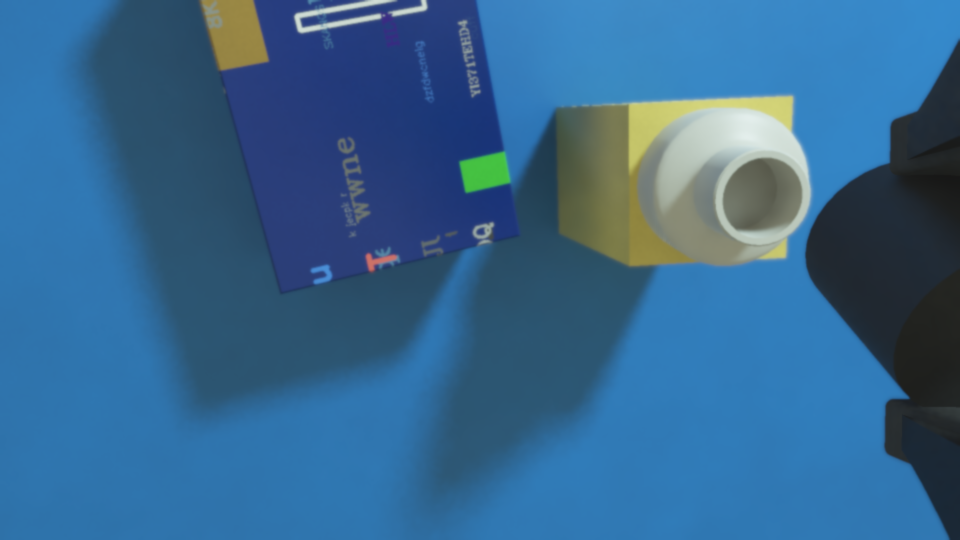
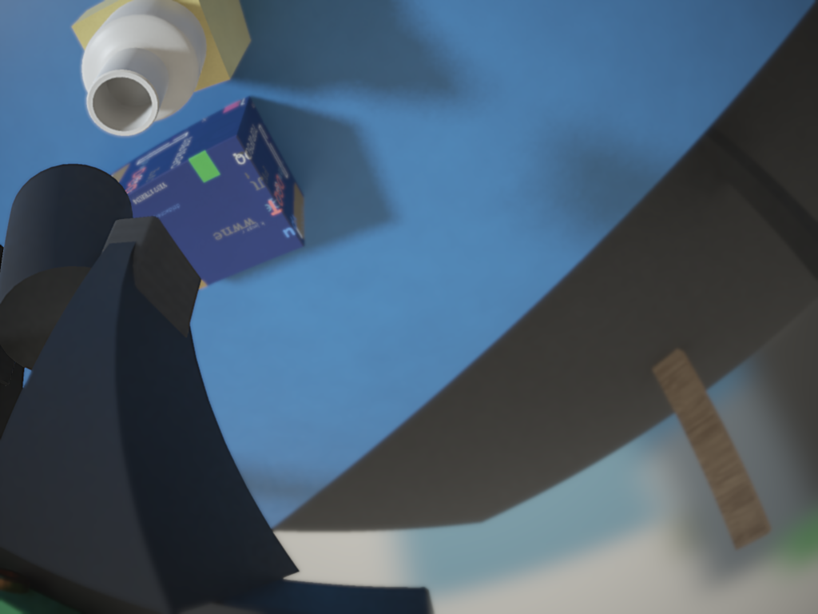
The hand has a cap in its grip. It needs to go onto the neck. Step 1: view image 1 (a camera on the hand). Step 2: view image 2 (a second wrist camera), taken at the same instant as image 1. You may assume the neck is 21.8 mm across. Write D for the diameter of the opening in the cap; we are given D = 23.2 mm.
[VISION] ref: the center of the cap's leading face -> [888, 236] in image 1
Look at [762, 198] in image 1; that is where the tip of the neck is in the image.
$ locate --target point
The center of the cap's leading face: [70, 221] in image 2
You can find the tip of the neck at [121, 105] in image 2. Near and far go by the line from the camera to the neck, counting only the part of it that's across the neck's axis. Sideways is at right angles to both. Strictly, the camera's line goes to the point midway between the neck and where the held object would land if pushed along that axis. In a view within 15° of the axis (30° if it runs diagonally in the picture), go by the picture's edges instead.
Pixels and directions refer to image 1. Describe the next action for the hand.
Swing the cap's rear end 17° up in the image and 6° closer to the camera, pivoting on its leading end. Shift the cap 2.1 mm closer to the camera. Then guide it straight on.
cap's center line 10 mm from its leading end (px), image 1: [923, 267]
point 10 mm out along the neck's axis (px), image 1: [782, 203]
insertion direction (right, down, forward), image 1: [-0.03, -0.21, 0.98]
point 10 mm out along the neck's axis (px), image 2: [111, 126]
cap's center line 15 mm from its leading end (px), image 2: [70, 274]
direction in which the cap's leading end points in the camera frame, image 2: [-0.51, -0.74, 0.44]
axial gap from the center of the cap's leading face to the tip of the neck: 44.6 mm
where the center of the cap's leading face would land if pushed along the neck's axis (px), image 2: [121, 98]
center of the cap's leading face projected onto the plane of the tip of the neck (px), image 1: [770, 202]
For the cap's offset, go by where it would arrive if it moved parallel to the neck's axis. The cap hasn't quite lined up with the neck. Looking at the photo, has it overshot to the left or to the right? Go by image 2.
It has overshot to the left.
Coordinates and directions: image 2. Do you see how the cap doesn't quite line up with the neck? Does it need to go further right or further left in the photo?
It needs to go further right.
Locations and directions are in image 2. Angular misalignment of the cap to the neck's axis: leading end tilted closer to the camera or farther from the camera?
farther
